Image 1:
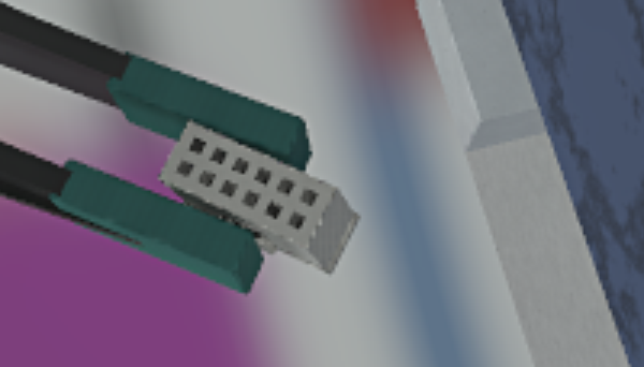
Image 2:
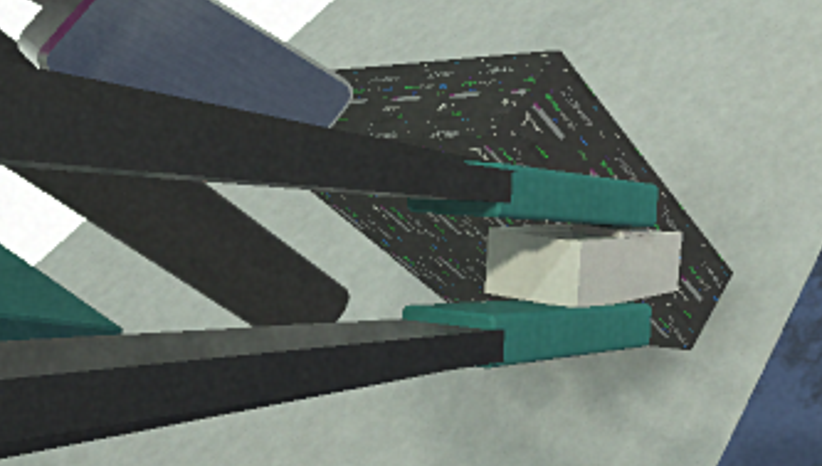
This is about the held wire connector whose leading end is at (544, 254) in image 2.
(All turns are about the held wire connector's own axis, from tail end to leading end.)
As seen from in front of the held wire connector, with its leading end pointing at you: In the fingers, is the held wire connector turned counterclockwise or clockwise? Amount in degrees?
clockwise, 5°
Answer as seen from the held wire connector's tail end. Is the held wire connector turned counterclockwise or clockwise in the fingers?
counterclockwise
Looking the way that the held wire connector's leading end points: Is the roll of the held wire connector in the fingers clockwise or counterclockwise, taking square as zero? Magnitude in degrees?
counterclockwise, 5°
